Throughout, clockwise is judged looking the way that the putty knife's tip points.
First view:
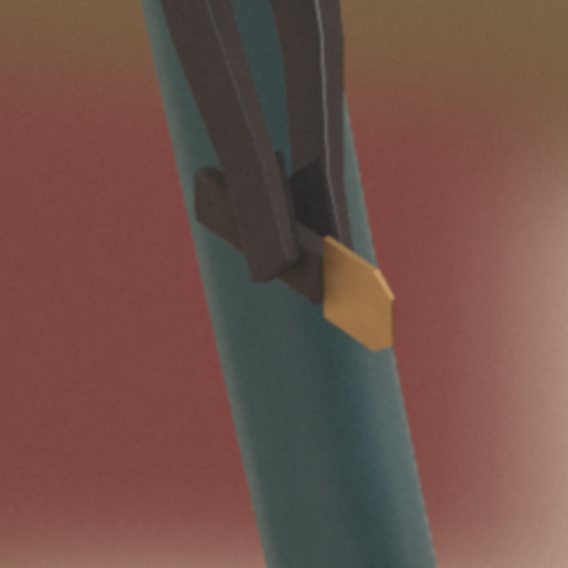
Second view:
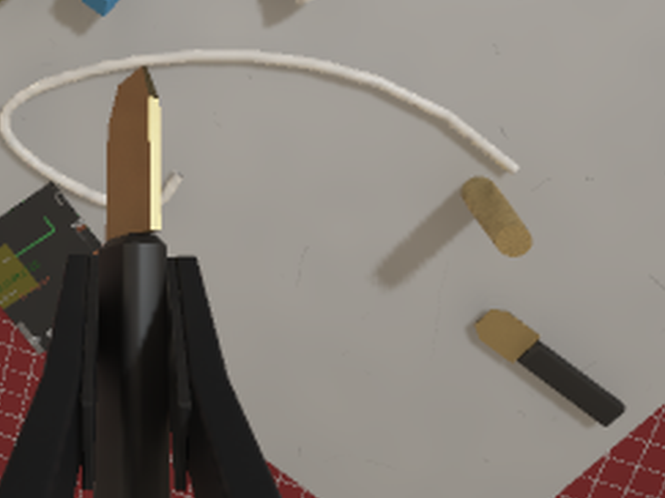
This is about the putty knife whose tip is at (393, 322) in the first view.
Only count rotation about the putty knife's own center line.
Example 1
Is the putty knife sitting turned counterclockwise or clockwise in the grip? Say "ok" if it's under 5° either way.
Clockwise
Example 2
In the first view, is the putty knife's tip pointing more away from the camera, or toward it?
Toward
